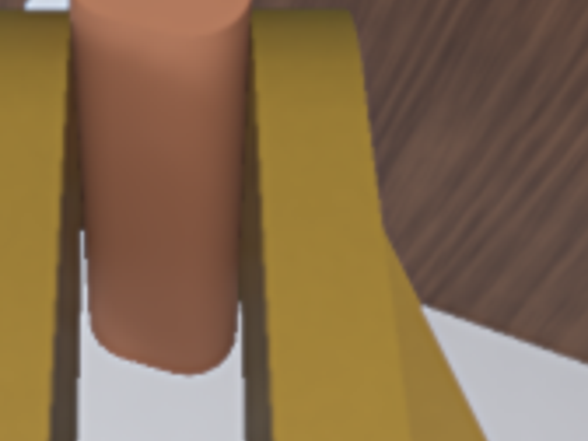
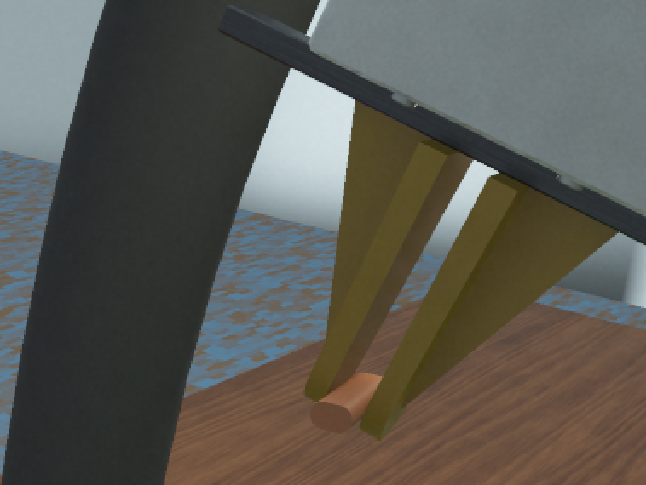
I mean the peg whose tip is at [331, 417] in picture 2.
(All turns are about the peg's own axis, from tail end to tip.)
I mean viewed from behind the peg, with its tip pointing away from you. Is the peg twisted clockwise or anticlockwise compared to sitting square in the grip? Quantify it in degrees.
17 deg clockwise
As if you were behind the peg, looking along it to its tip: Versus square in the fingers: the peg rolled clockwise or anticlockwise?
Clockwise
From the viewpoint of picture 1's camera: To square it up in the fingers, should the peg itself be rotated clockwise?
No
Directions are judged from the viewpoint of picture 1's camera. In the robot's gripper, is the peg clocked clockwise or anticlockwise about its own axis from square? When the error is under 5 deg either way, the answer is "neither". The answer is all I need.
Clockwise
